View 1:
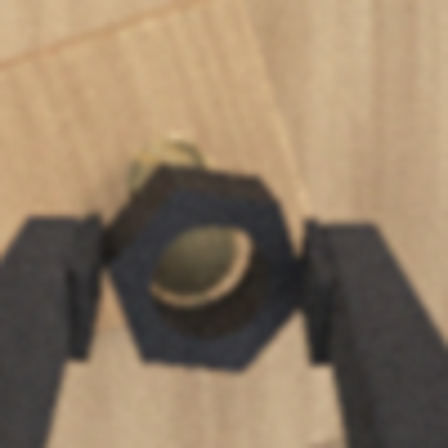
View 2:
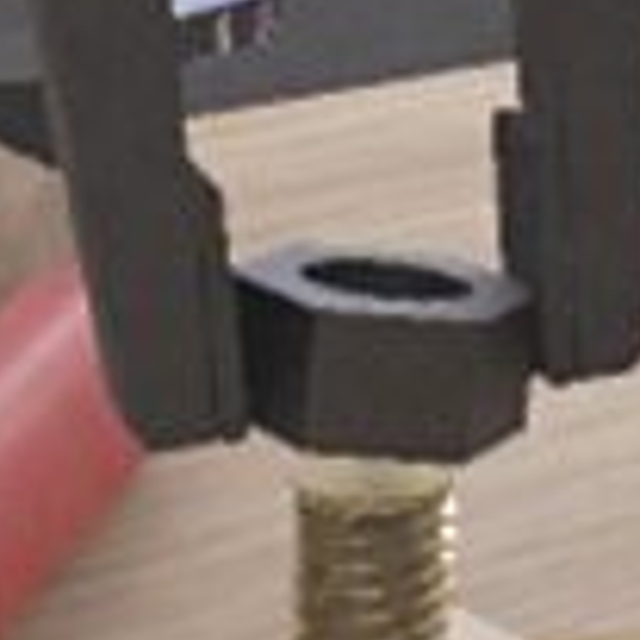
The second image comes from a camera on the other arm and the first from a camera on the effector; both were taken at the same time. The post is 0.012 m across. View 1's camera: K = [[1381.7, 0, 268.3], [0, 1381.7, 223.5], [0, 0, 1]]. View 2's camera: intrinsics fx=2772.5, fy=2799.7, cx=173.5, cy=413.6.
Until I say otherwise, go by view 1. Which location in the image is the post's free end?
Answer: (187, 252)
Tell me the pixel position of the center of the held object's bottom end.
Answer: (192, 251)
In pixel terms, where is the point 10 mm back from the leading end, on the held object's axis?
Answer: (210, 283)
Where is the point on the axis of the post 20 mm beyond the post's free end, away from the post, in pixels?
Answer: (203, 321)
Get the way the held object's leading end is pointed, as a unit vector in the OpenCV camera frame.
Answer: [-0.23, -0.32, 0.92]
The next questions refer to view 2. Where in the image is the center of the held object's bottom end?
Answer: (369, 421)
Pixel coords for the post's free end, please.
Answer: (370, 474)
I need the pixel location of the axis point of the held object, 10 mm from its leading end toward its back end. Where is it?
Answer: (385, 282)
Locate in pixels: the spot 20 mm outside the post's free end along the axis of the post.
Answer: (373, 193)
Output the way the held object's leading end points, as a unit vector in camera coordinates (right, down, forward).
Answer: [-0.09, 0.96, 0.28]
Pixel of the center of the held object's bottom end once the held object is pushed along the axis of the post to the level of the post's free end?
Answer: (369, 468)
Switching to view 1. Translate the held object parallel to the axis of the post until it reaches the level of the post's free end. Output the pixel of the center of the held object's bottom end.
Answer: (190, 240)
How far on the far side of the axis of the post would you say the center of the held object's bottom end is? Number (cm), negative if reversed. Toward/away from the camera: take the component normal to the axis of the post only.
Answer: -0.13
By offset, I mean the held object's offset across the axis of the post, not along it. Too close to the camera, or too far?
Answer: Too close.
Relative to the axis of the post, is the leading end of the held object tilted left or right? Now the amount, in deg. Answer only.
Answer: left, 6 deg
